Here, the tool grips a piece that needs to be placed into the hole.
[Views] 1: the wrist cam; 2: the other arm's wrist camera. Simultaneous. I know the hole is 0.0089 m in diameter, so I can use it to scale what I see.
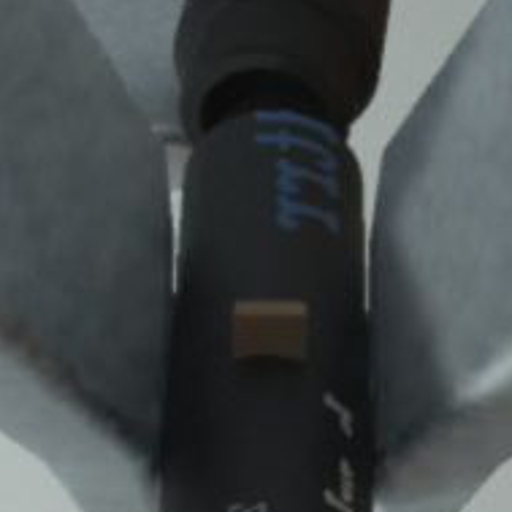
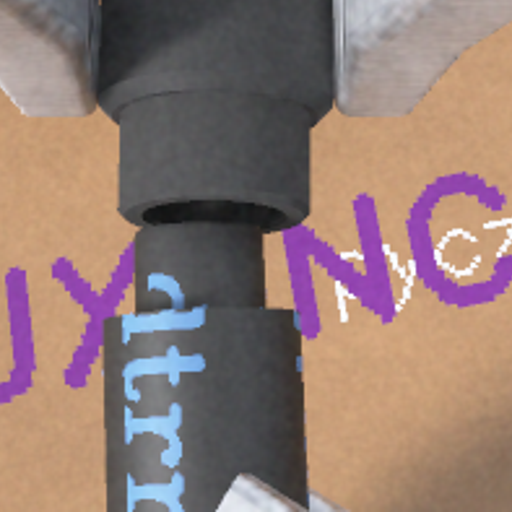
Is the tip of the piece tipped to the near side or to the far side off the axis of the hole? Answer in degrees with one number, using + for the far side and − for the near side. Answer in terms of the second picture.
-6
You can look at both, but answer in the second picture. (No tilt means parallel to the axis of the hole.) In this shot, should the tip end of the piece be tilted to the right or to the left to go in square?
It should be tilted to the right.
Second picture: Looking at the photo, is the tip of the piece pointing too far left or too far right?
It's pointing too far left.
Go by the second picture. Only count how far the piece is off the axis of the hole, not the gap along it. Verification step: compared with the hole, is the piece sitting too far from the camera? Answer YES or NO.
YES
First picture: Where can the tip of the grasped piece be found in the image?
(273, 140)
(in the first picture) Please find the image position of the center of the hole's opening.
(263, 121)
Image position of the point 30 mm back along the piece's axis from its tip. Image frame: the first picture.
(268, 419)
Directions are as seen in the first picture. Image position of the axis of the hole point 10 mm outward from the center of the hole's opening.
(245, 207)
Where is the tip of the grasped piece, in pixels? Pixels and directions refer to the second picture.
(198, 229)
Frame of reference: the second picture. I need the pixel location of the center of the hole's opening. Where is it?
(214, 217)
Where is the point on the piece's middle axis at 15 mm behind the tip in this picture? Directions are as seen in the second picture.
(206, 470)
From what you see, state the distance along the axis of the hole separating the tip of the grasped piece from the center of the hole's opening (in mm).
0.6 mm
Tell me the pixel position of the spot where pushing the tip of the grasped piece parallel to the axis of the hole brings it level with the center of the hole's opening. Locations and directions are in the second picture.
(198, 220)
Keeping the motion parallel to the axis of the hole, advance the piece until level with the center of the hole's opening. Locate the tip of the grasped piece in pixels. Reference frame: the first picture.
(274, 135)
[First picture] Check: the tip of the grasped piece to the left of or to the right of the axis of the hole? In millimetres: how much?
right, 1.0 mm
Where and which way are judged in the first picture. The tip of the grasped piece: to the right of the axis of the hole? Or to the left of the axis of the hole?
right
